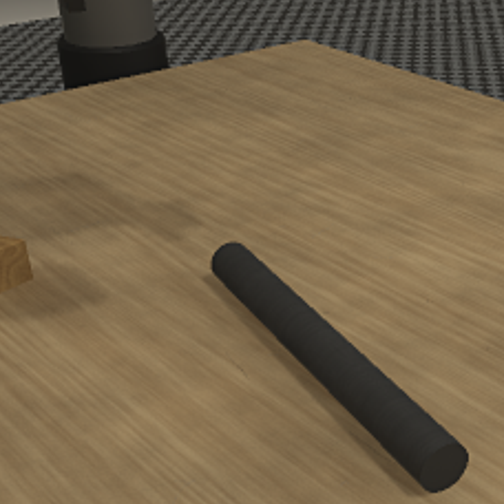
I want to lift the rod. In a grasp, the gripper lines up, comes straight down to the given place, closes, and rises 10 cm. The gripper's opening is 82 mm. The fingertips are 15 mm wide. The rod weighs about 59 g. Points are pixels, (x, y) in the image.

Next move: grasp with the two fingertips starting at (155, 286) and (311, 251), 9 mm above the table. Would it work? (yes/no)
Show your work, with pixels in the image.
Way in: clear.
The fingers overlap it by 12 mm from their tips.
Width at the pads: 21 mm
Once gripped, the pads press on it head-on.
Weight: about 59 g
Center of mass: (319, 347), 90 mm horizontally from the middle of where it's gripped
The pads can hold that.
Answer: yes
